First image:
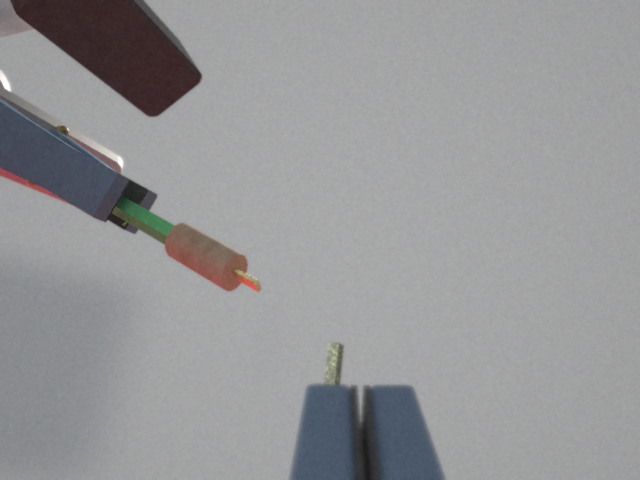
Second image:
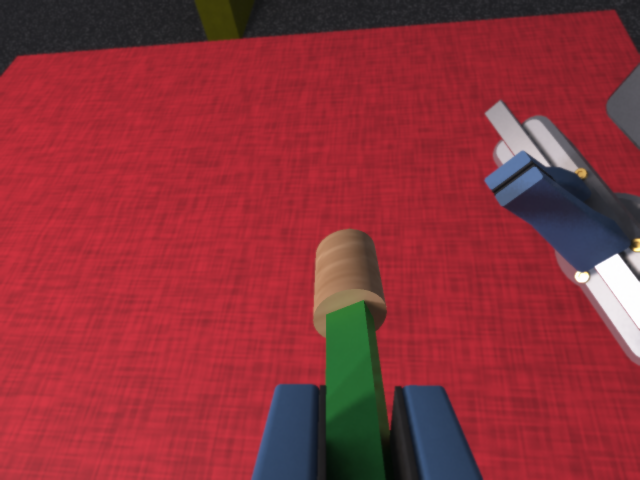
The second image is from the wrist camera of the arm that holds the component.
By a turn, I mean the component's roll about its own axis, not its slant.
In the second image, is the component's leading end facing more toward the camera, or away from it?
away

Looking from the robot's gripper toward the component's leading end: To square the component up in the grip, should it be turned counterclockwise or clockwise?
clockwise

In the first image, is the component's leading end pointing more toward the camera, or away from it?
toward
